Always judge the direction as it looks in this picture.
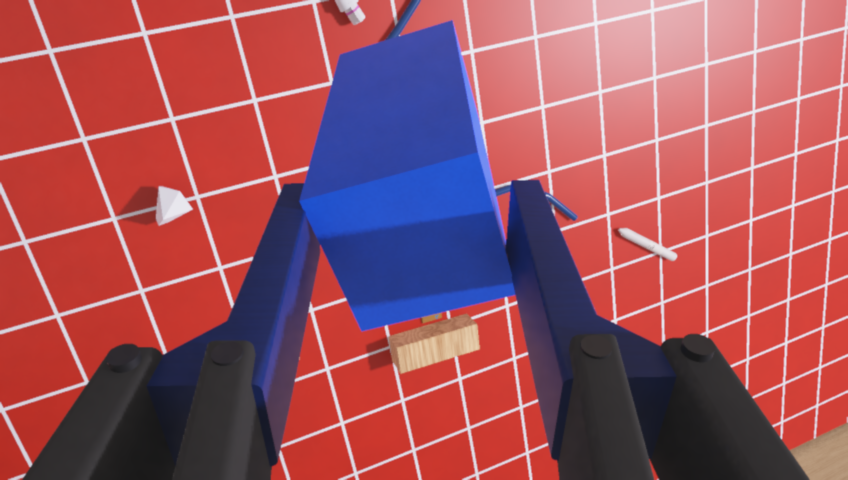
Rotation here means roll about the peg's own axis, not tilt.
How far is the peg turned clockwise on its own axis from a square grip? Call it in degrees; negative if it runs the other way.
-16.2
